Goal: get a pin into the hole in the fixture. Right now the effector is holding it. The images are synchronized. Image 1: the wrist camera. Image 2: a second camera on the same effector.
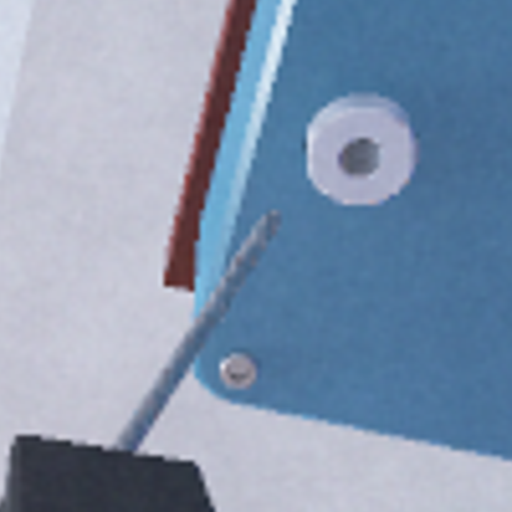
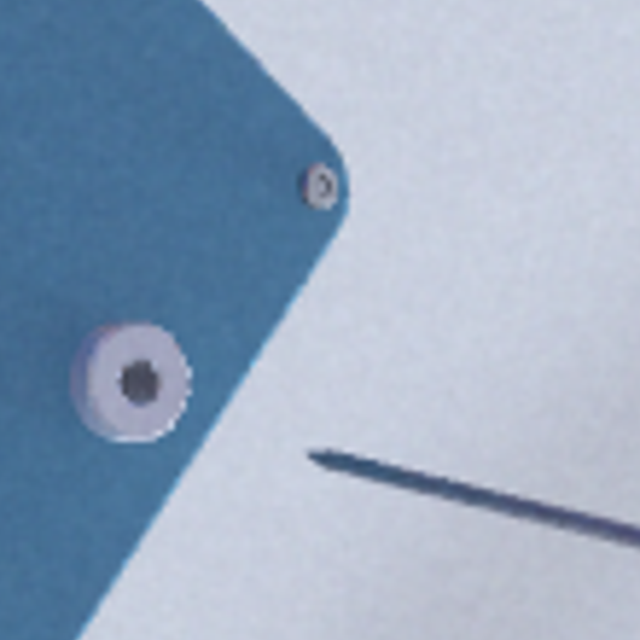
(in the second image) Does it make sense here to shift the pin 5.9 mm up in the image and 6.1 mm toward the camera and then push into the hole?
Not yet. Tilt the pin's back end 9.1 deg up in the image and 12.1 deg toward the camera, pivoting on its leading end. Then make that move, and push it straight in.
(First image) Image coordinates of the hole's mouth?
[361, 158]
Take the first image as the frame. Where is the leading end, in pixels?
[279, 210]
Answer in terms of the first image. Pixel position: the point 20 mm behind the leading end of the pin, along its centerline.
[216, 306]
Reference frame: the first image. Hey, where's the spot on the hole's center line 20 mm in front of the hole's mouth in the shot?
[368, 259]
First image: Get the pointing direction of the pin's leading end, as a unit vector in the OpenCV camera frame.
[0.37, -0.49, 0.79]
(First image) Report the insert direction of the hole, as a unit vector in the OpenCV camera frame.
[0.12, -0.57, 0.81]
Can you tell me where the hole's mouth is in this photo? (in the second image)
[141, 381]
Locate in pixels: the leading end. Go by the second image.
[304, 453]
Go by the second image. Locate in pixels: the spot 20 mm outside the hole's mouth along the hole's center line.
[272, 382]
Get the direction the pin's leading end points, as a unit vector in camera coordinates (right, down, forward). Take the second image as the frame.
[-0.78, -0.22, 0.59]
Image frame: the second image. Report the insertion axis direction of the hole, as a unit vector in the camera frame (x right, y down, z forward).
[-0.65, -0.07, 0.76]
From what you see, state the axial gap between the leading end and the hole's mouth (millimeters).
16.3 mm
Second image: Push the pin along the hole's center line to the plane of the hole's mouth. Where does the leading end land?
[197, 448]
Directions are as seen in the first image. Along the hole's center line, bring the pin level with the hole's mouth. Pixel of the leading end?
[279, 131]
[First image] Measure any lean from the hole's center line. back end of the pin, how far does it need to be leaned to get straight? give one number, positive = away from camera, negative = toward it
+4.6°
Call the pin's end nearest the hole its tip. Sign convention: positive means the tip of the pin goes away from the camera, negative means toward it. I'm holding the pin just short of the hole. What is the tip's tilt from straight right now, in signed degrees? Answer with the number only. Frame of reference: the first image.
4.6
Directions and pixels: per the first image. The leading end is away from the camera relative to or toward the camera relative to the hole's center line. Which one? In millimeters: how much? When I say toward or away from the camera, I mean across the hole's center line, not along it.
Toward, 3.4 mm
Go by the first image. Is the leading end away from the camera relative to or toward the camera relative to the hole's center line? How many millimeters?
Toward, 3.4 mm
